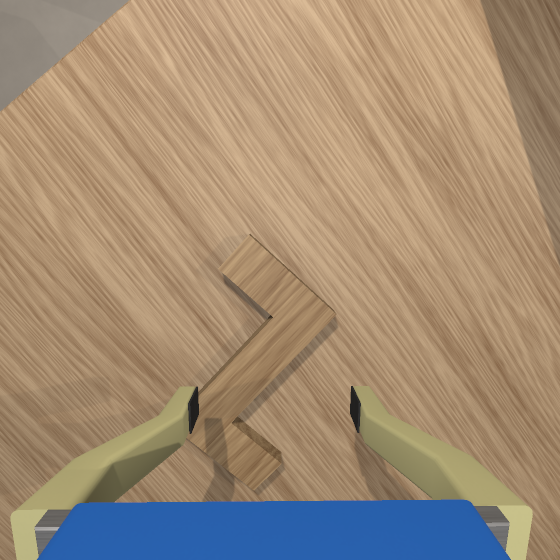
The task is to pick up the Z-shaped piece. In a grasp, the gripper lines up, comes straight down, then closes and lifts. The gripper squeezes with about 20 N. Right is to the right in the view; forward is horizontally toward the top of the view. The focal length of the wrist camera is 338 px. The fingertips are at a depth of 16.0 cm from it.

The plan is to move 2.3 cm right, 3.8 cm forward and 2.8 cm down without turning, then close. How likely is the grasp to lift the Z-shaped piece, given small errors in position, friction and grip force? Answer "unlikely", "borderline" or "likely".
unlikely

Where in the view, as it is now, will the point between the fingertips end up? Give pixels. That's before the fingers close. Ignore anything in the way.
(316, 307)

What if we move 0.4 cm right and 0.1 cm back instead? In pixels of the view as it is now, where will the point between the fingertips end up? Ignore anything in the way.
(283, 402)

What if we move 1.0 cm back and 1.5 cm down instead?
(274, 401)

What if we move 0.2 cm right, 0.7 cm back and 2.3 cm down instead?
(278, 388)

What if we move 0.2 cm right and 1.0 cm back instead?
(278, 418)
